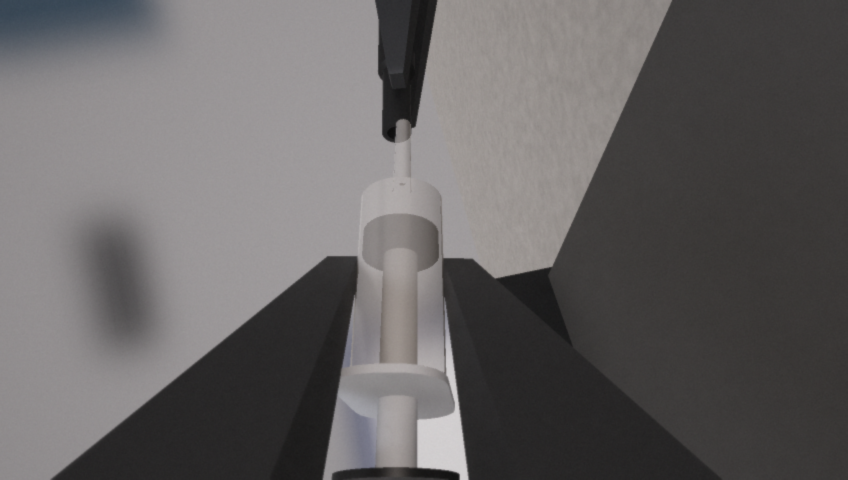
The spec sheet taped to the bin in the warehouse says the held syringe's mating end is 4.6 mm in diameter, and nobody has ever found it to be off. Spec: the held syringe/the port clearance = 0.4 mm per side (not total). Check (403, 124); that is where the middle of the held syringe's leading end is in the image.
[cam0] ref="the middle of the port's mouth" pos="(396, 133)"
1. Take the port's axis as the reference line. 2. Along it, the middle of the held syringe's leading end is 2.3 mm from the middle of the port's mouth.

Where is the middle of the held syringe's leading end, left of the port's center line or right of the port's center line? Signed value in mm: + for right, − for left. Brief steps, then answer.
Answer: Tip at (403, 124), port at (396, 133)
Gap along the axis ≈ 2.3 mm
Pushed straight in, it lands at (403, 117)
Its miss has a component of 6.7 px right
Scale that way ≈ 3.65 px/mm
Offset = 6.7 / 3.65 = 1.8 mm
Final answer: 1.8
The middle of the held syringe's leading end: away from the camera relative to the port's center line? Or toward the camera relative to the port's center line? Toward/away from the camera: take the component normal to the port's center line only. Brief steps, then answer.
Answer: Tip at (403, 124), port at (396, 133)
Gap along the axis ≈ 2.3 mm
Pushed straight in, it lands at (403, 117)
Its miss has a component of 15.4 px toward the camera
Scale that way ≈ 2.52 px/mm
Offset = 15.4 / 2.52 = 6.1 mm
Final answer: toward
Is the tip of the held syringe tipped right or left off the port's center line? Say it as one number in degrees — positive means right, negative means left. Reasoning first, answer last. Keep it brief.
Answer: Tip at (403, 124)
50 mm back along its center line: (399, 296)
If it were straight, that would be at (405, 296)
The difference has a component of 6.1 px left
At about 4.58 px/mm, that's 6.1 / 4.58 = 1.3 mm
Its back end leans asin(1.3 / 50) = 1° that way, so its tip points right
Final answer: 1
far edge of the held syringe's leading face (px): (403, 128)
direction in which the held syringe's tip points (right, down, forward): [0.00, -0.86, 0.50]
